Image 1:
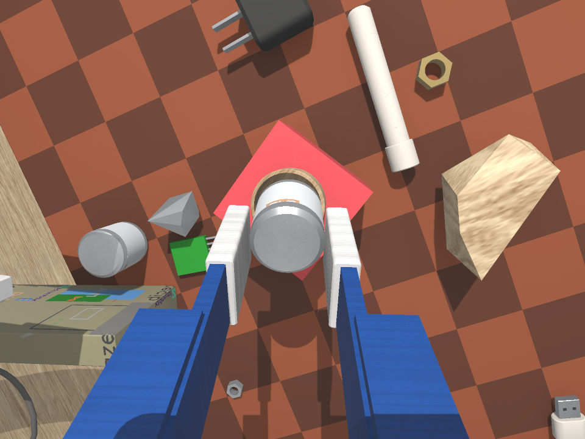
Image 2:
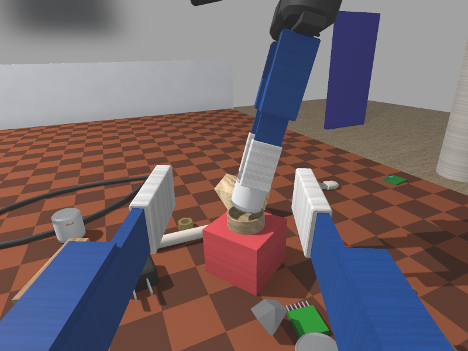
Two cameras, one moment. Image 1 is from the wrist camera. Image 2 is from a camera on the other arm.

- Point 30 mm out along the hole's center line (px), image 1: (276,218)
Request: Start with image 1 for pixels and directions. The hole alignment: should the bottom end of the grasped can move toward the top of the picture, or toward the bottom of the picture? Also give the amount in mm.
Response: 0.0 mm
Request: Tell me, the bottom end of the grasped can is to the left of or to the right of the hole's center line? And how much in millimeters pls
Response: Right, 1.6 mm
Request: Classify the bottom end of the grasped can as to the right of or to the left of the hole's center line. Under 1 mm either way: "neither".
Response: Right
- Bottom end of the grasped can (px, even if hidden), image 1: (289,208)
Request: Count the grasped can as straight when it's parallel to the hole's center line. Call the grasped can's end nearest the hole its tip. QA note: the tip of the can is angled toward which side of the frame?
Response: Left
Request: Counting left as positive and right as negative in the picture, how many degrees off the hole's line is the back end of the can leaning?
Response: -6°
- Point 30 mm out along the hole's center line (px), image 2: (245,181)
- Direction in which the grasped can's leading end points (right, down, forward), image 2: [-0.25, 0.93, 0.27]
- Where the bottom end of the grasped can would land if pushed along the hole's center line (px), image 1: (290,206)
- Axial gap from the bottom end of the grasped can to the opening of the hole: 3.8 mm
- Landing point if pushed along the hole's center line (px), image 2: (245,210)
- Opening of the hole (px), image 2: (245,211)
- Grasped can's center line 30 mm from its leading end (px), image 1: (287,241)
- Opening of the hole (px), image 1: (287,206)
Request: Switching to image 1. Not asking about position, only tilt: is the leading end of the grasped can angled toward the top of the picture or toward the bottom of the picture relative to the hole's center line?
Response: Up
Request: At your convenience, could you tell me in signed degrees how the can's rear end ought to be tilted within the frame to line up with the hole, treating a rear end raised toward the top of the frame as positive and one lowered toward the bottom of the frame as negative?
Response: +16°
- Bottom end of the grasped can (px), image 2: (245,207)
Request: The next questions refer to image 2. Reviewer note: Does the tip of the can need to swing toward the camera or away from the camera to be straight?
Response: The tip needs to swing 7° away from the camera.
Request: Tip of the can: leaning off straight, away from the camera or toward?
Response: Toward
